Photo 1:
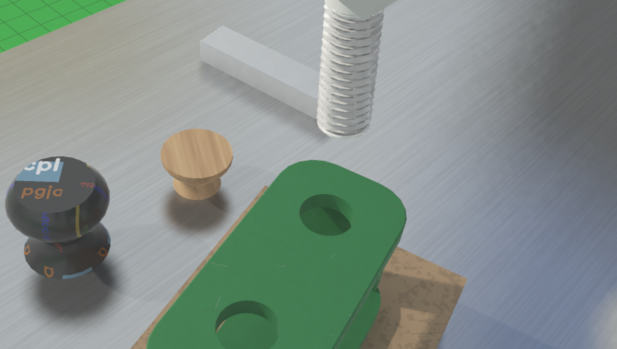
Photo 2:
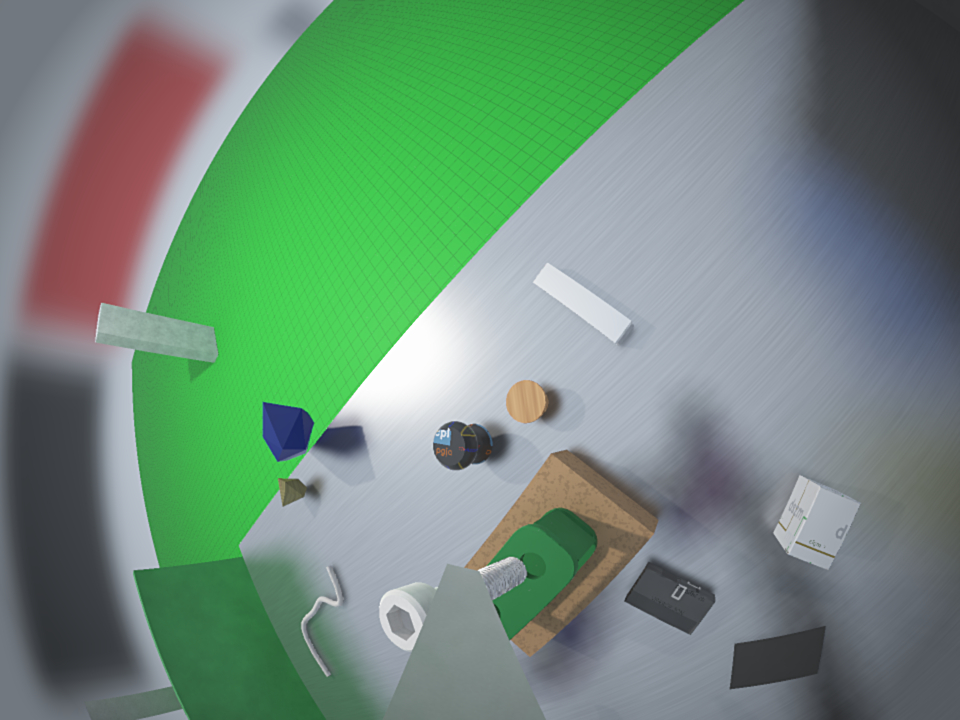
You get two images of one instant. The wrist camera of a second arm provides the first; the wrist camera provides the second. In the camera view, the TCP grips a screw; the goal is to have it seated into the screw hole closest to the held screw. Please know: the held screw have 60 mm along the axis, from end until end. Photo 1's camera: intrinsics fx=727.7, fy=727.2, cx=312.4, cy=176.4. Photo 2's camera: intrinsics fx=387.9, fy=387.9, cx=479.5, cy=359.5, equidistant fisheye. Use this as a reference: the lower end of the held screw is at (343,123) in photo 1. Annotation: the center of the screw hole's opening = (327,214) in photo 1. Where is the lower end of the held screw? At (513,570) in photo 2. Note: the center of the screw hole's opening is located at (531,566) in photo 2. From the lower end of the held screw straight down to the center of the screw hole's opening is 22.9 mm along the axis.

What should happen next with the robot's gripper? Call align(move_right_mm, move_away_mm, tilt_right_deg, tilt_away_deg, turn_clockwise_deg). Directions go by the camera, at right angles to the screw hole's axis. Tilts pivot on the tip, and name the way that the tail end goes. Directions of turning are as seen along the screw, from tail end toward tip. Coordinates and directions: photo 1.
align(0.2, -6.6, 4, -3, 0)
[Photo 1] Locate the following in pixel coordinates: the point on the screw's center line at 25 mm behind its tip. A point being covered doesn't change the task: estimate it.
(352,23)
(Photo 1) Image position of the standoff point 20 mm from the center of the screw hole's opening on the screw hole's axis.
(338,153)
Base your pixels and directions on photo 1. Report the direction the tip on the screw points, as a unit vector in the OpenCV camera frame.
[-0.05, 0.74, 0.68]
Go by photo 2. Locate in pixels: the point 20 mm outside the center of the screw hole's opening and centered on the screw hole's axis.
(511,582)
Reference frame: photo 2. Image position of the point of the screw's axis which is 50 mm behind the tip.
(426,612)
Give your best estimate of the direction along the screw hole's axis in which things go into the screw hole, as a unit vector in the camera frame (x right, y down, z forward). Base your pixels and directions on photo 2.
[0.51, 0.14, 0.85]
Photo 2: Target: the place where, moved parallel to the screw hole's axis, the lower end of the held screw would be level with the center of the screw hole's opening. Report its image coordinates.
(536,553)
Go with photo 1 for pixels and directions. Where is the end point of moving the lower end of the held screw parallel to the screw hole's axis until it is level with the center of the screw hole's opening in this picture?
(330,194)
